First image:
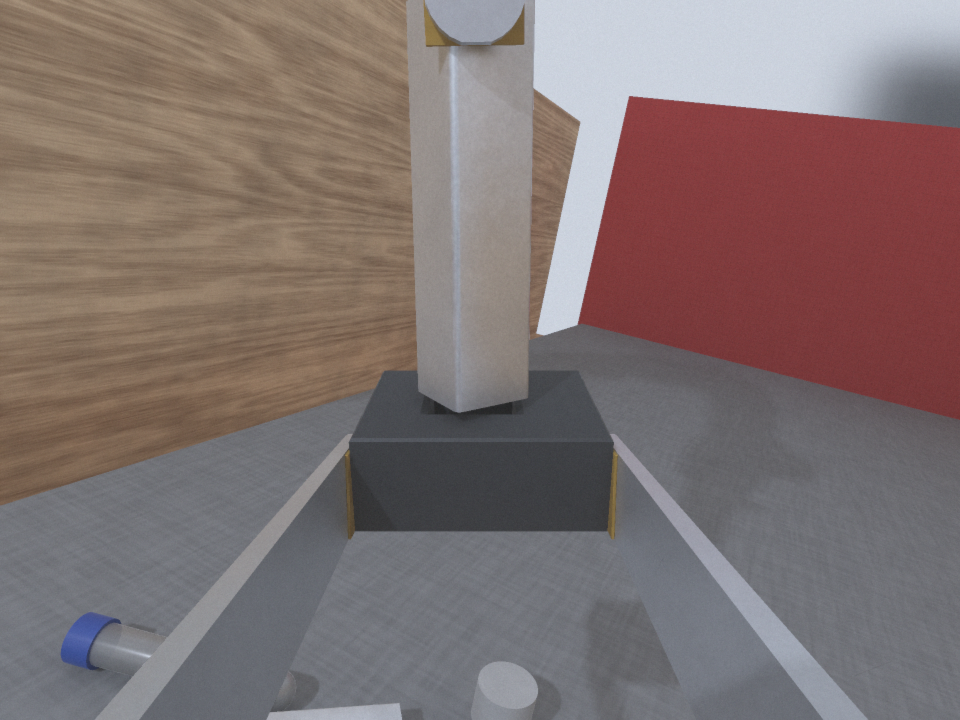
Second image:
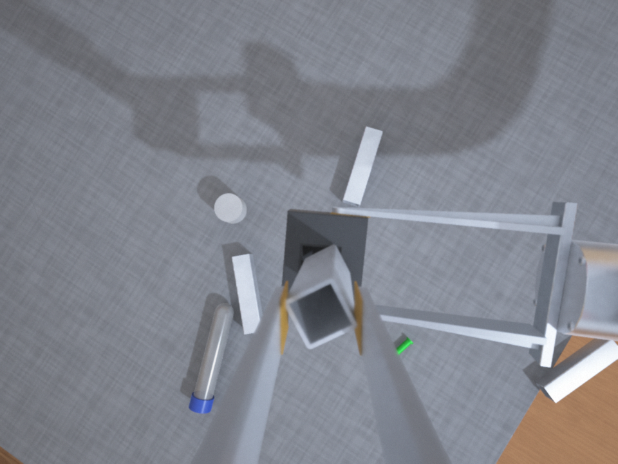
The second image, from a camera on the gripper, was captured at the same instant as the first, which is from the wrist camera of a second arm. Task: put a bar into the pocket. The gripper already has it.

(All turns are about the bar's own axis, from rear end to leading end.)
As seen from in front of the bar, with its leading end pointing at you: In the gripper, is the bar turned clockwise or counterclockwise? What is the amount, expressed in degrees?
clockwise, 27 deg
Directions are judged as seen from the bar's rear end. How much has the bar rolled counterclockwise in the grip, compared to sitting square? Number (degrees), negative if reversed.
+27
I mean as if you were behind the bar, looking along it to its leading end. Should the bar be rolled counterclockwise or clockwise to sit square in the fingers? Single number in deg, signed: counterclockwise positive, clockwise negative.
-27
